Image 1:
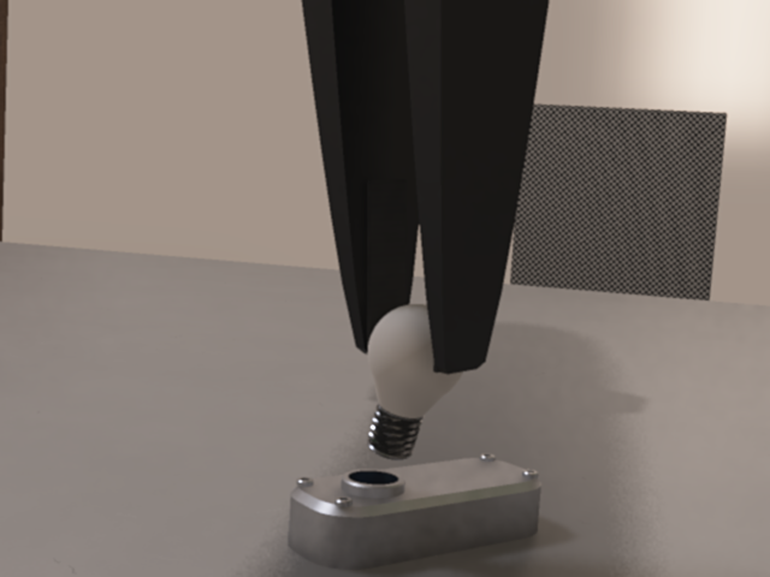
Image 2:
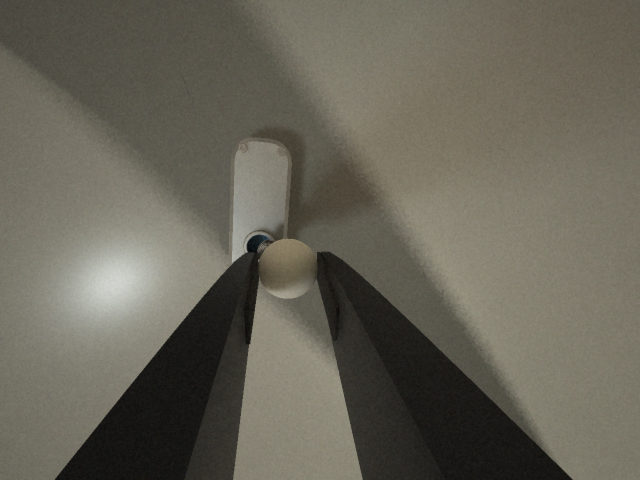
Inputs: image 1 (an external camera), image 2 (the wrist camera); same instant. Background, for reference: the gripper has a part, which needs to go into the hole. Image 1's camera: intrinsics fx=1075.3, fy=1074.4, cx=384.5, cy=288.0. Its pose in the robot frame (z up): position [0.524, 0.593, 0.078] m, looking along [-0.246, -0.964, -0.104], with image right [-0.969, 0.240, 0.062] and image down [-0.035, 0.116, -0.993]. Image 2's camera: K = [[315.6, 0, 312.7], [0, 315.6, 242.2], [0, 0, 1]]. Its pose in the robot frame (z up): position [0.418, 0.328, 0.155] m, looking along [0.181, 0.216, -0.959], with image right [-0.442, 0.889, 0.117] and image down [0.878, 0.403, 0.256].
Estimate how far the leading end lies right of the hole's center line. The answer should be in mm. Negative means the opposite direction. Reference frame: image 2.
5

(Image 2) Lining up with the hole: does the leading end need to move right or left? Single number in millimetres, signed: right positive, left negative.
-5

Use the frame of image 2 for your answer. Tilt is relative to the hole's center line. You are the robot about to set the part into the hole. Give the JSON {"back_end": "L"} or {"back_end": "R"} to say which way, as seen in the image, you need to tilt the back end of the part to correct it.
{"back_end": "L"}

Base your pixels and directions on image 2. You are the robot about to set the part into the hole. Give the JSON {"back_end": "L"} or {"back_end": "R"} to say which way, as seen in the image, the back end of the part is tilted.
{"back_end": "R"}

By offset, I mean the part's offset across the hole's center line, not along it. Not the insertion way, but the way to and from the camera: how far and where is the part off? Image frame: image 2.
1 mm too close to the camera

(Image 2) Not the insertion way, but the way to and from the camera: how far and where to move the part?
1 mm farther from the camera
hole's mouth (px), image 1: [373, 477]
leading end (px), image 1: [389, 448]
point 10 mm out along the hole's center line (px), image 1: [376, 438]
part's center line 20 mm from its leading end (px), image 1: [410, 376]
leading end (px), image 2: [269, 251]
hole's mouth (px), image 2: [259, 247]
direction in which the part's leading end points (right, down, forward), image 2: [-0.41, -0.24, 0.88]
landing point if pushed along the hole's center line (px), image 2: [269, 246]
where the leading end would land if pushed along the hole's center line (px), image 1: [387, 482]

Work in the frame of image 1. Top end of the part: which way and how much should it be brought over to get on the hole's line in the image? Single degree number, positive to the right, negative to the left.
-11°

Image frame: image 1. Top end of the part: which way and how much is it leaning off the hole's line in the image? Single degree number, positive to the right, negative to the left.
11°
